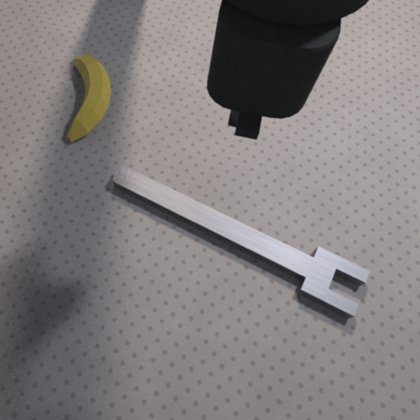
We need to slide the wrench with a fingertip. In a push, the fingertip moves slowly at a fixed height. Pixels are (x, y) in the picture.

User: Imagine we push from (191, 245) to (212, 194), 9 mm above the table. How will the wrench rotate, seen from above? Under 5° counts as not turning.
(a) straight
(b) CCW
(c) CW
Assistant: c
